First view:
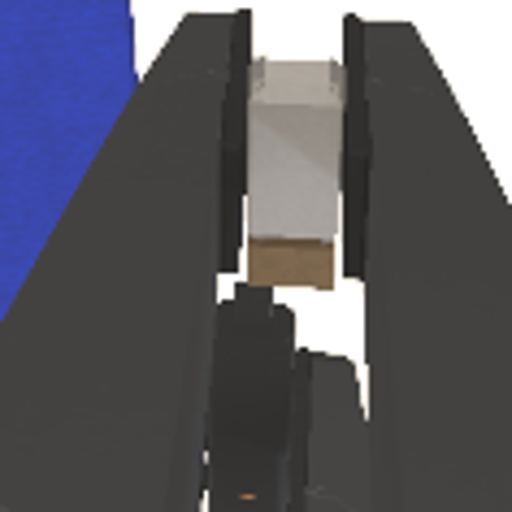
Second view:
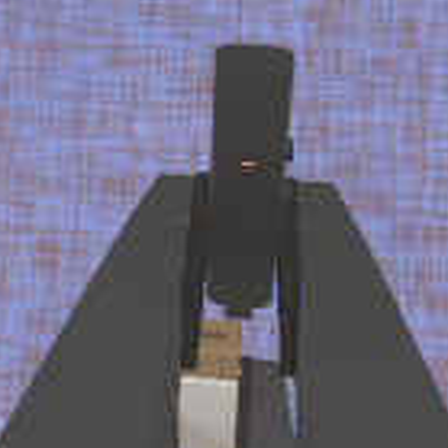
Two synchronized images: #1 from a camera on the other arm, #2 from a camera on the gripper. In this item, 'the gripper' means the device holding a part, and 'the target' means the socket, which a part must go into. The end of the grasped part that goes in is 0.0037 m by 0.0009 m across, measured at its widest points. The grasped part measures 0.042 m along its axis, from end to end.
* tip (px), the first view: (253, 285)
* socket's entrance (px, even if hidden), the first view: (291, 268)
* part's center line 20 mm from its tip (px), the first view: (249, 422)
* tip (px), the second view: (238, 316)
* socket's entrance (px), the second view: (210, 333)
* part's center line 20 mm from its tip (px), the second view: (245, 206)
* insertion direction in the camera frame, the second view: [0.01, 0.81, 0.58]
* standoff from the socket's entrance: 3.2 mm
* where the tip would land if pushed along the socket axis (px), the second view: (237, 333)
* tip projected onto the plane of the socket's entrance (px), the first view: (253, 261)

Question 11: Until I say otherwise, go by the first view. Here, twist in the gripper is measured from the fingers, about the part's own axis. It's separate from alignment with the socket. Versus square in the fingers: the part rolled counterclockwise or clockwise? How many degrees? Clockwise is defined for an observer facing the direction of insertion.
Can't tell exactly from this view: somewhere between 13.0° clockwise and 19.0° counterclockwise. A closer look or another angle would help.

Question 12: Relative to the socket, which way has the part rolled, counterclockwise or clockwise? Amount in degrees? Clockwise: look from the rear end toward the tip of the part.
Unclear from this view: probably between 22.0° clockwise and 9.0° counterclockwise. A closer look or another angle would help.
